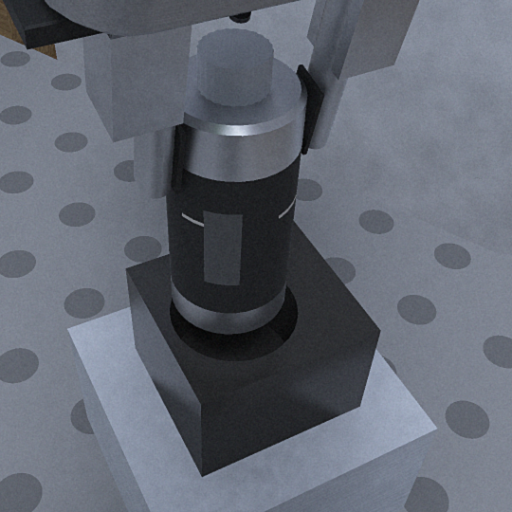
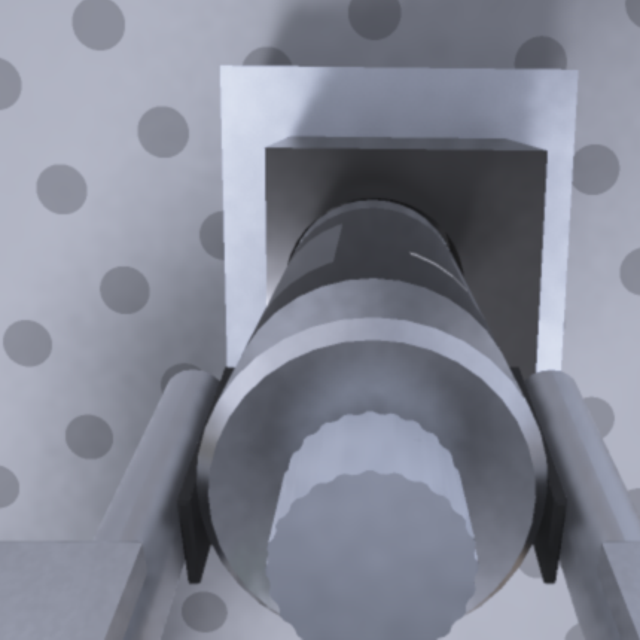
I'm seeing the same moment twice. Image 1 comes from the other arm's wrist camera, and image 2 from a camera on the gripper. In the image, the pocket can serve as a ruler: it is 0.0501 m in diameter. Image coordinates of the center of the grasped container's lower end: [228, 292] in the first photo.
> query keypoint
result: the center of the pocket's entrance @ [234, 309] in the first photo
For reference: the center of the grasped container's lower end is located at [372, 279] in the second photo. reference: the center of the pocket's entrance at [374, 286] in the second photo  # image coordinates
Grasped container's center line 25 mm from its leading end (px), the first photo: [229, 247]
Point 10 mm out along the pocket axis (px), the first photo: [234, 292]
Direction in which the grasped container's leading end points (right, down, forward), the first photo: [-0.05, 0.67, 0.75]
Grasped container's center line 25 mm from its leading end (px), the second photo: [372, 310]
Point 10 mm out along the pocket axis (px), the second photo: [374, 298]
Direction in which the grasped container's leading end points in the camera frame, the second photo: [0.00, -0.15, 0.99]
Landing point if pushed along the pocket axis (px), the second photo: [372, 273]
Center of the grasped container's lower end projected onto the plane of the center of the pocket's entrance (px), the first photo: [228, 303]
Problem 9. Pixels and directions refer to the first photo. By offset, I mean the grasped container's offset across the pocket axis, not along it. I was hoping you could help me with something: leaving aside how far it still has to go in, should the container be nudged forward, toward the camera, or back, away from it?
forward
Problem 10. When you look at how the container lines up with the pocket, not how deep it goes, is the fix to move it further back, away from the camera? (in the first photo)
No
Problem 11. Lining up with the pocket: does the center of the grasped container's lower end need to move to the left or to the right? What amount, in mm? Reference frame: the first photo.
2.4 mm right
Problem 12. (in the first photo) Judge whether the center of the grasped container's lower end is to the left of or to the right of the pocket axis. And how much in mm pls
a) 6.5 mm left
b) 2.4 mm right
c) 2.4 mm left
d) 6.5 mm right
c
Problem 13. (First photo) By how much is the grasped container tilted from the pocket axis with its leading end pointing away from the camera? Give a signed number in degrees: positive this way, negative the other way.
0
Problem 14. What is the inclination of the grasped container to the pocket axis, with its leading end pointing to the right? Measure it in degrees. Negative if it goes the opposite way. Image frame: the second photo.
0
